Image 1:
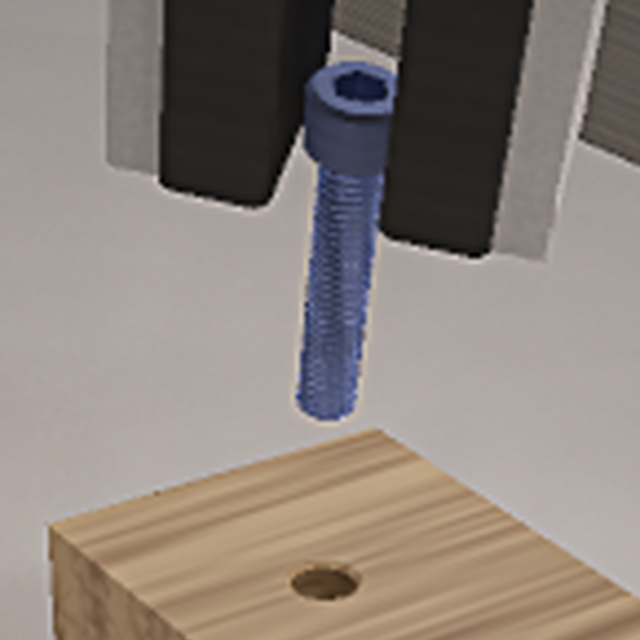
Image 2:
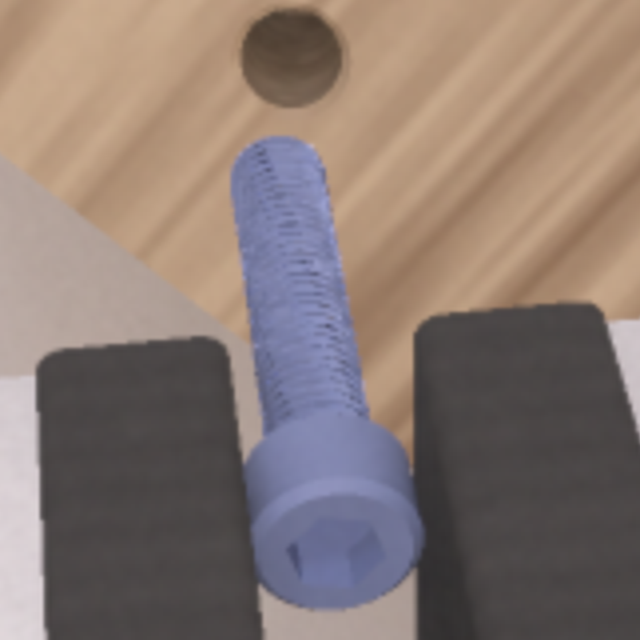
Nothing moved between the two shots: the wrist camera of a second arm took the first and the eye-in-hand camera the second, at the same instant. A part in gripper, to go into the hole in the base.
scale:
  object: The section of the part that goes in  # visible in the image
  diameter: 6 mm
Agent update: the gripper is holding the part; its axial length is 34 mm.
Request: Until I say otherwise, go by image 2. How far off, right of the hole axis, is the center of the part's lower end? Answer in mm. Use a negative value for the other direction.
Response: -0.3
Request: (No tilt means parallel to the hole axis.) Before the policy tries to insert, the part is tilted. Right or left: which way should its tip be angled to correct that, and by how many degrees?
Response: Right, 8 degrees
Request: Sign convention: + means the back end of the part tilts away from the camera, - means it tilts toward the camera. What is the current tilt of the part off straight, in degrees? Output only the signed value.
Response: +11
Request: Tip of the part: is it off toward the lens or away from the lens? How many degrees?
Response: Toward the lens, 11°
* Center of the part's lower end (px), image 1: [325, 402]
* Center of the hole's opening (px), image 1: [323, 579]
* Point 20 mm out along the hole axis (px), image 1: [328, 403]
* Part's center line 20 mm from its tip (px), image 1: [344, 229]
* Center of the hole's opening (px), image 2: [290, 62]
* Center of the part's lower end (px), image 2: [277, 174]
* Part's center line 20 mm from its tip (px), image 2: [309, 379]
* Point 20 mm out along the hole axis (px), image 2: [282, 175]
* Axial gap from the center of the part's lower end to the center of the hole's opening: 20.0 mm
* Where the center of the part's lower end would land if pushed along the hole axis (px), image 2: [286, 61]
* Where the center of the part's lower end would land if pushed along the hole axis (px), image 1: [320, 579]
